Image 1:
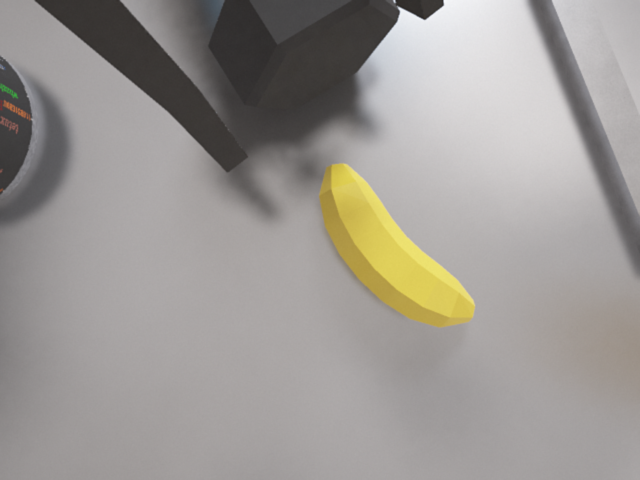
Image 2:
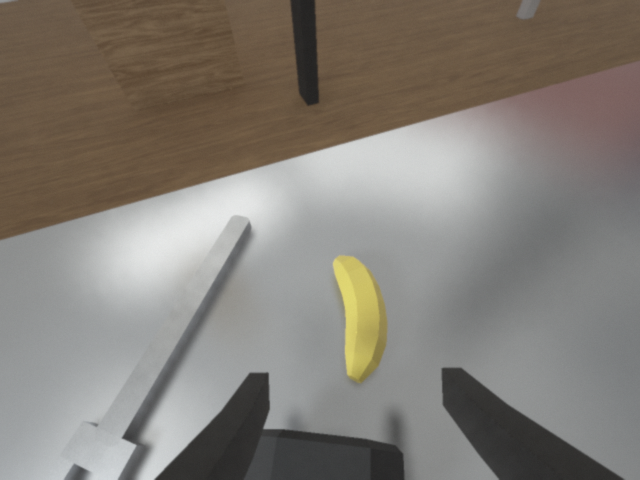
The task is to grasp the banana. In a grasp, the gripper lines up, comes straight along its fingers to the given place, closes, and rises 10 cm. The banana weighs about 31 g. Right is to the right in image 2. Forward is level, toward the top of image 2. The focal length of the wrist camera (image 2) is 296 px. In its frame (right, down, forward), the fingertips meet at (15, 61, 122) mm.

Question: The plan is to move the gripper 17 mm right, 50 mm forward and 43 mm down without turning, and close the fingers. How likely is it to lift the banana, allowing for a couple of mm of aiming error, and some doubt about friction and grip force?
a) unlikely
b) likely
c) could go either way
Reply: c
